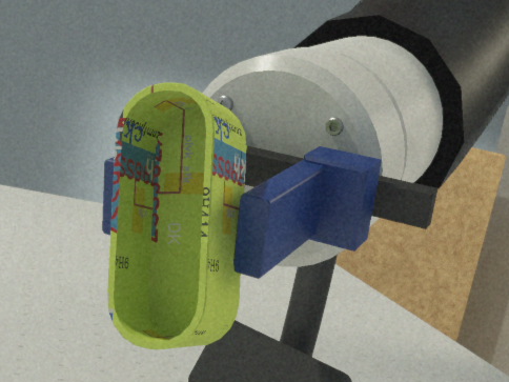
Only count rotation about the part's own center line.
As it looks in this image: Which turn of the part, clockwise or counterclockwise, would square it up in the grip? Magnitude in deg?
clockwise, 13 degrees
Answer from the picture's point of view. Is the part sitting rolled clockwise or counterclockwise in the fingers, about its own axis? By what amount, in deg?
counterclockwise, 13 degrees
